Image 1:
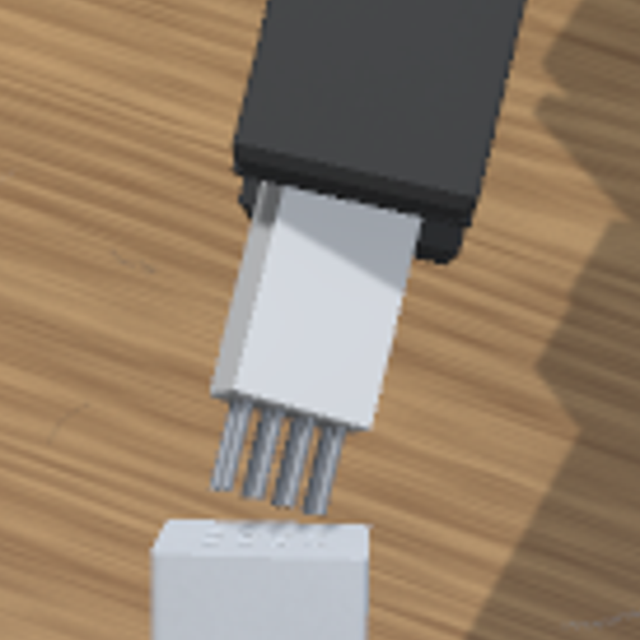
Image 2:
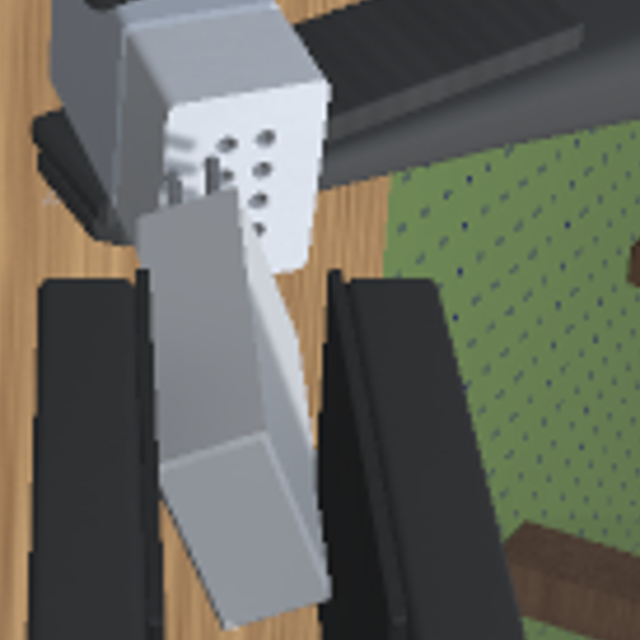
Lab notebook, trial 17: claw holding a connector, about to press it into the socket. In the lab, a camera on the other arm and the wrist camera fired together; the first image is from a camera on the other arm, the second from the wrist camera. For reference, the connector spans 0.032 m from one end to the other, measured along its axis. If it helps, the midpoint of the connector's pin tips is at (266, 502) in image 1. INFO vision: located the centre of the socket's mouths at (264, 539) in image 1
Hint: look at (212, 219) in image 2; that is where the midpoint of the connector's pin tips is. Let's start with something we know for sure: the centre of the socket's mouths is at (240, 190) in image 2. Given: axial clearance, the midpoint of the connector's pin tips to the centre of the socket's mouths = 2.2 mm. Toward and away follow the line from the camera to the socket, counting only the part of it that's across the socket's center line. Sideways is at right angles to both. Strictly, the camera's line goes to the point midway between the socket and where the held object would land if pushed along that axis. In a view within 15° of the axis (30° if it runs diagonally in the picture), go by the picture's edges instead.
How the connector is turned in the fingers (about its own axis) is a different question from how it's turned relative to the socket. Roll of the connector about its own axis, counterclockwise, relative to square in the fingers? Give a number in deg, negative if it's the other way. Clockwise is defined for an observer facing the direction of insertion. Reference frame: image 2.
21.1
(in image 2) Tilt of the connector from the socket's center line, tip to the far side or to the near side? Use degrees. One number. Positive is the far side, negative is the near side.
18.7
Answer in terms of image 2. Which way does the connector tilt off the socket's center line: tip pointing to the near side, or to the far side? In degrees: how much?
far side, 18.7°
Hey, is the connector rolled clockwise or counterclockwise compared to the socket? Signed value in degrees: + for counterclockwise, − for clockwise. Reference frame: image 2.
21.1
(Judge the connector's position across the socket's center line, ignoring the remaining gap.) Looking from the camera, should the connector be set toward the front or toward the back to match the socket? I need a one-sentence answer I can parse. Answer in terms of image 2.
It should be set toward the back.
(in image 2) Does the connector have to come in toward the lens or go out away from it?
out
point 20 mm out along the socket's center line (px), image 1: (267, 270)
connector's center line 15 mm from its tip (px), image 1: (313, 312)
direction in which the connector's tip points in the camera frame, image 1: [-0.24, 0.97, -0.07]
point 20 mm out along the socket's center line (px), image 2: (364, 409)
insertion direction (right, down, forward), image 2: [-0.30, -0.67, 0.68]
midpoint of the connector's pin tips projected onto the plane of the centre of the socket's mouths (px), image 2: (200, 197)
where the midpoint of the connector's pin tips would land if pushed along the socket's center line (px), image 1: (266, 530)
